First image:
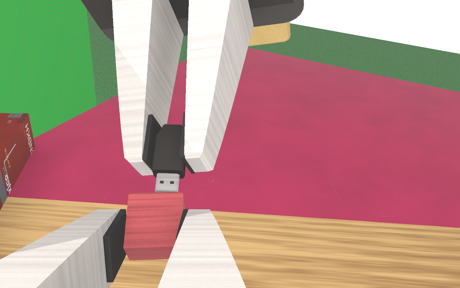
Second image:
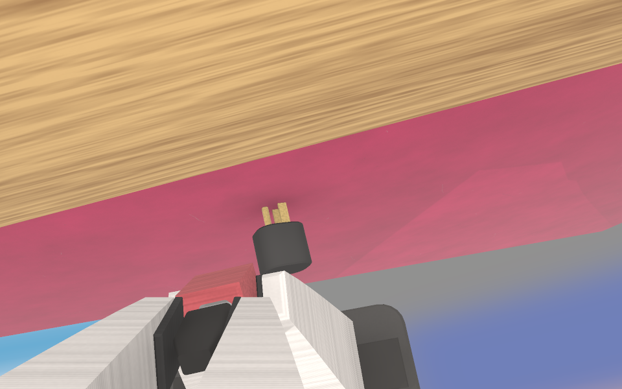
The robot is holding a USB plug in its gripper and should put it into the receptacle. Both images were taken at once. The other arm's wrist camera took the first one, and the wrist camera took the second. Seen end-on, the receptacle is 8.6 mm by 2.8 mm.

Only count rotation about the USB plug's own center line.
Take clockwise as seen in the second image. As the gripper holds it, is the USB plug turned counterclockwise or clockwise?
Counterclockwise
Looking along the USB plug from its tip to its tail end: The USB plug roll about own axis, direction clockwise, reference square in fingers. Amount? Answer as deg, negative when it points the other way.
+14
